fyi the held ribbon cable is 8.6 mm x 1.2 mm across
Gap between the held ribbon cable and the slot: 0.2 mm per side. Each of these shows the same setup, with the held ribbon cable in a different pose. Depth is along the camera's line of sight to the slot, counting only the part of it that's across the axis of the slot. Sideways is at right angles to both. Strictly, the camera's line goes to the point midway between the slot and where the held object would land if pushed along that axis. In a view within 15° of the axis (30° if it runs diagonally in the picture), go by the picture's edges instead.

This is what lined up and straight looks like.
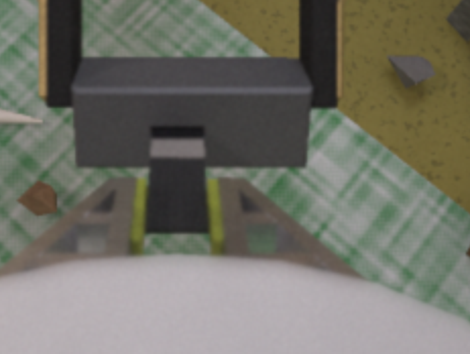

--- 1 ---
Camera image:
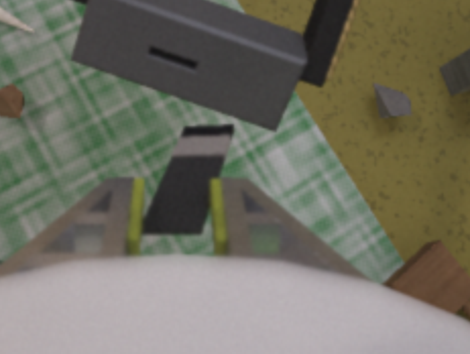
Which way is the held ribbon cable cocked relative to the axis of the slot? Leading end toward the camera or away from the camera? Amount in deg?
Toward, 3 degrees

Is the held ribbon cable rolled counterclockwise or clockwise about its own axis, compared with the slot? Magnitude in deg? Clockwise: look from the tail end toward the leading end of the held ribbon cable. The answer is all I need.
Counterclockwise, 27 degrees

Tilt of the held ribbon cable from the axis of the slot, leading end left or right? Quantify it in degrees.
Right, 6 degrees

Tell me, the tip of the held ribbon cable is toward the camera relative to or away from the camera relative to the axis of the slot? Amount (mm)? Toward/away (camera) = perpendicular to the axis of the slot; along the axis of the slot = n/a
Away, 7 mm

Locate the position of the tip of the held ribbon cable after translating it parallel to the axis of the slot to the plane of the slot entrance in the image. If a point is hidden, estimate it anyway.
[213, 101]

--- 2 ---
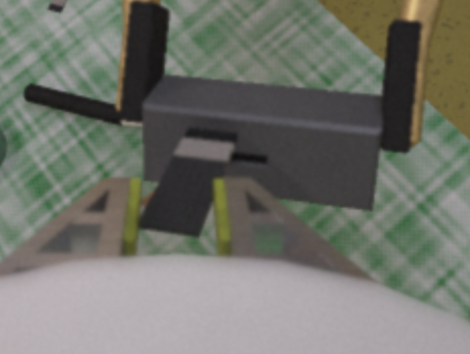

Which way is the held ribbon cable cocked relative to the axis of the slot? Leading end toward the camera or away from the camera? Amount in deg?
Toward, 1 degree

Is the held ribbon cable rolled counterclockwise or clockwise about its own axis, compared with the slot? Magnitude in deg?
0 degrees

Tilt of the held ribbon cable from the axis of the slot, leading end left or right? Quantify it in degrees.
Left, 1 degree

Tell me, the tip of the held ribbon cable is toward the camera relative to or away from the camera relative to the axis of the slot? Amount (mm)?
Toward, 3 mm

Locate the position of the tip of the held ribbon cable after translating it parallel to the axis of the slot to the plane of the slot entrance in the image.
[213, 131]

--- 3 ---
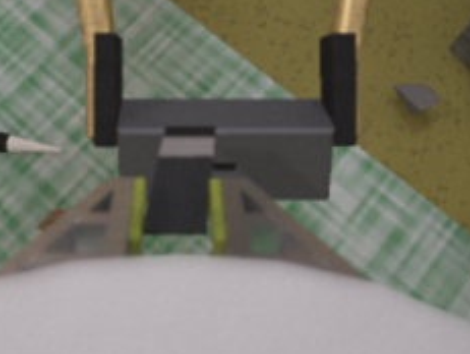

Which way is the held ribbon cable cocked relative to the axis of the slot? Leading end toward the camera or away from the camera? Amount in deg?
Toward, 3 degrees

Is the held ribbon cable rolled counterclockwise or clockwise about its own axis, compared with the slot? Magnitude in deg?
Counterclockwise, 3 degrees

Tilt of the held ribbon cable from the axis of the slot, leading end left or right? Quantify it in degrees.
Right, 6 degrees

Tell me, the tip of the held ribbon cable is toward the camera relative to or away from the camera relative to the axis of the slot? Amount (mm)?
Toward, 12 mm

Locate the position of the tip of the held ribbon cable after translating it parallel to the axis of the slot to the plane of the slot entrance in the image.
[189, 109]

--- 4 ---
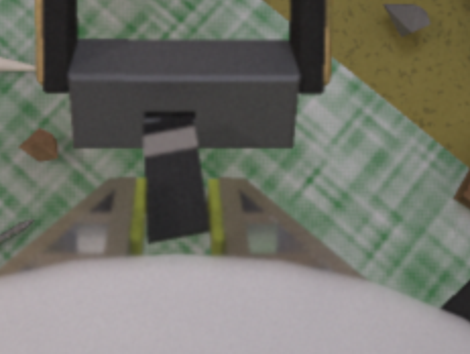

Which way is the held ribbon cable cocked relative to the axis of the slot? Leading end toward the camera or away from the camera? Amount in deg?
Away, 1 degree

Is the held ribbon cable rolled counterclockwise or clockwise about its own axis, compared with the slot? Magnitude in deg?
Counterclockwise, 11 degrees

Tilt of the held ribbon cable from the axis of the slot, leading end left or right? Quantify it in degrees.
Left, 4 degrees

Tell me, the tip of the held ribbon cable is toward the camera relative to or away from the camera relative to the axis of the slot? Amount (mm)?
Toward, 2 mm

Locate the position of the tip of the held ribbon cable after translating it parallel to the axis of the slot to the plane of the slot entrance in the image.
[168, 105]

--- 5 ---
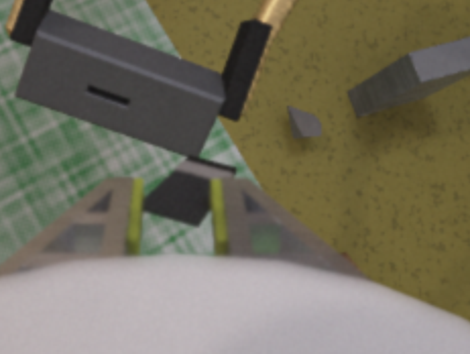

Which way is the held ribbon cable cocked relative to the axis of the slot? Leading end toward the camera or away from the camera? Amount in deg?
Away, 14 degrees

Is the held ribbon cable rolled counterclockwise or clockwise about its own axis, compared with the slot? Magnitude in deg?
Counterclockwise, 12 degrees

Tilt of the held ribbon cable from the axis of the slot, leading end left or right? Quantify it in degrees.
Right, 15 degrees

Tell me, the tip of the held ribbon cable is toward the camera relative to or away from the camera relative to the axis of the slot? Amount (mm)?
Away, 1 mm

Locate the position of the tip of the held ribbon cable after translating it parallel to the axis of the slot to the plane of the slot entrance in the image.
[206, 105]
